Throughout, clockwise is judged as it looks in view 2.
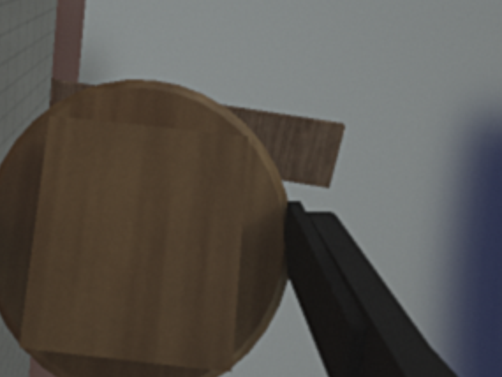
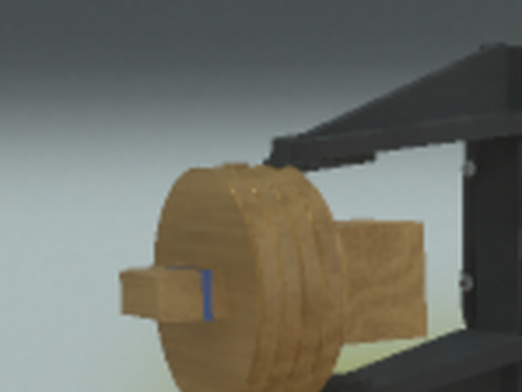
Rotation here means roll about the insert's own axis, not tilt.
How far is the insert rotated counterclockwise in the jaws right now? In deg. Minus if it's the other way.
6
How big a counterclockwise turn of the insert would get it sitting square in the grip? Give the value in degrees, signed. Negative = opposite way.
-6
